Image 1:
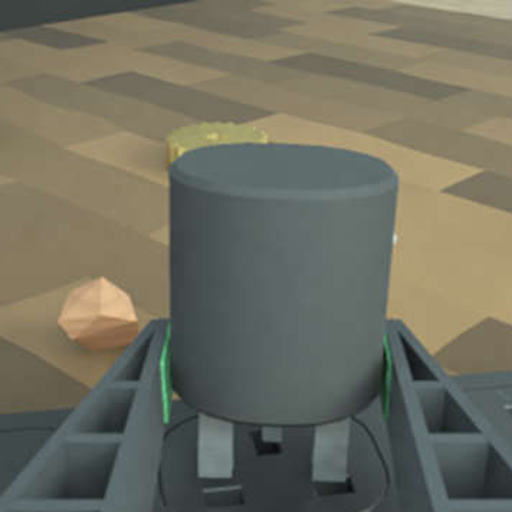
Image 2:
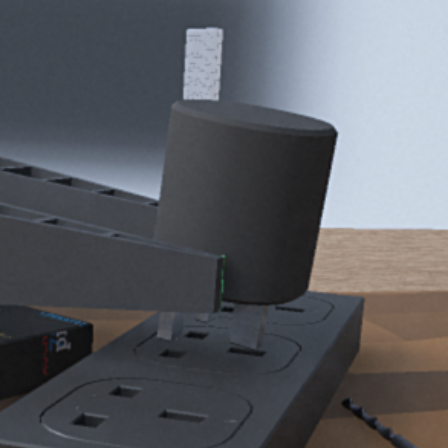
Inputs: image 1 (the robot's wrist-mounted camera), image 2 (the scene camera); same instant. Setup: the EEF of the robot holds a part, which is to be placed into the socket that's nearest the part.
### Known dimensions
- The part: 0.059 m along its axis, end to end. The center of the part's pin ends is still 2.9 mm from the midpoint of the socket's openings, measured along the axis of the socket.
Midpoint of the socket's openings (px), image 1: [271, 462]
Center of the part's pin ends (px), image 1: [271, 451]
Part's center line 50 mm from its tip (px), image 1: [282, 213]
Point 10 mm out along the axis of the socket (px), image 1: [271, 422]
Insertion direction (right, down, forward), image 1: [-0.01, 0.87, 0.50]
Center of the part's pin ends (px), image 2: [219, 337]
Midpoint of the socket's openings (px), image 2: [219, 348]
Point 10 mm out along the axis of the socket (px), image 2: [221, 311]
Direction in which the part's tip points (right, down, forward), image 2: [-0.15, 0.93, 0.34]
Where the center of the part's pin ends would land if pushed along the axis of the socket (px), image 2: [218, 348]
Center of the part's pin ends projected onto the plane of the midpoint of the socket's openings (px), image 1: [271, 462]

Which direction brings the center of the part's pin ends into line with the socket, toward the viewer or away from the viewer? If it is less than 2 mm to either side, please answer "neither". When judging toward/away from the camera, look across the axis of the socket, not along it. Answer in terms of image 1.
neither

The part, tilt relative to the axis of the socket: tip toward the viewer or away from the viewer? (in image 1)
Toward

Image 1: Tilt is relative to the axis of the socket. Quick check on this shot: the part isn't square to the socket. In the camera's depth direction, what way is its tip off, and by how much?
Toward the camera, 7°

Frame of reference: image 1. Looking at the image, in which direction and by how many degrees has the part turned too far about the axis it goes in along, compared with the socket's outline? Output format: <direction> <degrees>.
clockwise 10

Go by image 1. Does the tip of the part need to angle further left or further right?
Further right

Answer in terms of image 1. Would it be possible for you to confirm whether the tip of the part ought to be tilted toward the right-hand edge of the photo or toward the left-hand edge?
It ought to be tilted toward the right-hand edge.

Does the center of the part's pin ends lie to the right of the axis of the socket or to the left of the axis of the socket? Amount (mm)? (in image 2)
0 mm
